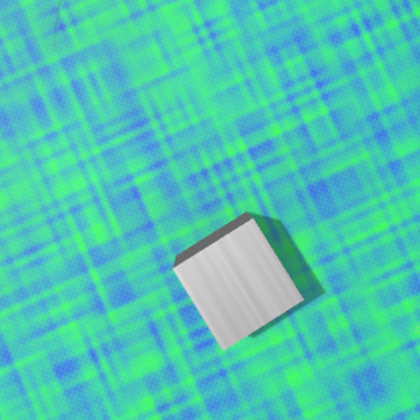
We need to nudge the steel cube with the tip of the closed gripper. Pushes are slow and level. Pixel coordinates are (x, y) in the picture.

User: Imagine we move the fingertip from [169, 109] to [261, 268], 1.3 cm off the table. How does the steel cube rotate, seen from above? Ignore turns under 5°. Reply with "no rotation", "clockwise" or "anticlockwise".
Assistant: clockwise
